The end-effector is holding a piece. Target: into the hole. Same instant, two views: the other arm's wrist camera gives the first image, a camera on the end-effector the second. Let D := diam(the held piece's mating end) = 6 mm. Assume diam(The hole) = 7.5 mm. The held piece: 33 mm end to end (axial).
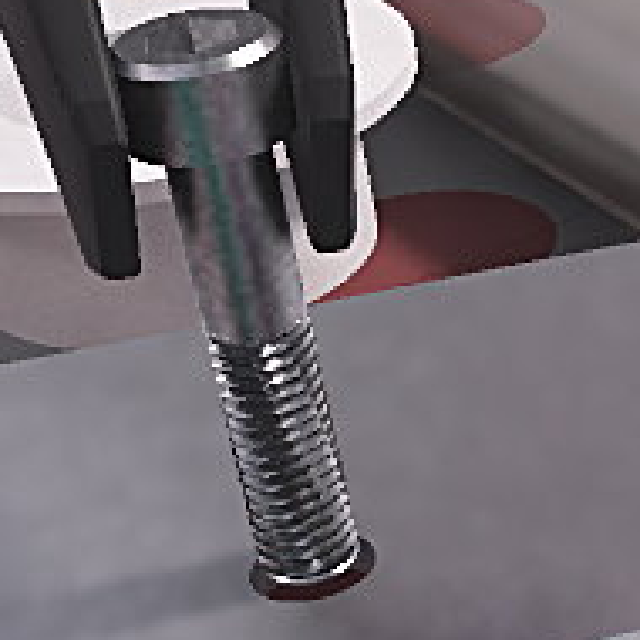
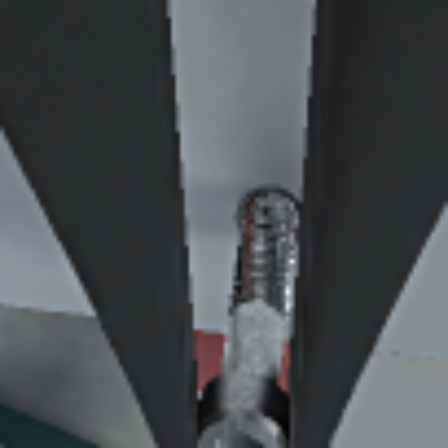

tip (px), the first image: (311, 560)
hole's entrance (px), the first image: (312, 566)
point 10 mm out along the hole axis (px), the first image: (280, 422)
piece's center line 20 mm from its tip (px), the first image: (242, 261)
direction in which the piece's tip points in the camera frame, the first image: [0.06, 0.86, 0.51]
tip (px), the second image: (270, 217)
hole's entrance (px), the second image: (270, 220)
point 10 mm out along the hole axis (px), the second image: (262, 285)
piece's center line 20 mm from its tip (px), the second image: (253, 352)
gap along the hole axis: 0.2 mm
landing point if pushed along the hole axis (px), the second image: (270, 216)
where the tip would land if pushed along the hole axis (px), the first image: (311, 562)
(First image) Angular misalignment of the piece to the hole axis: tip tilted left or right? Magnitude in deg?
0°
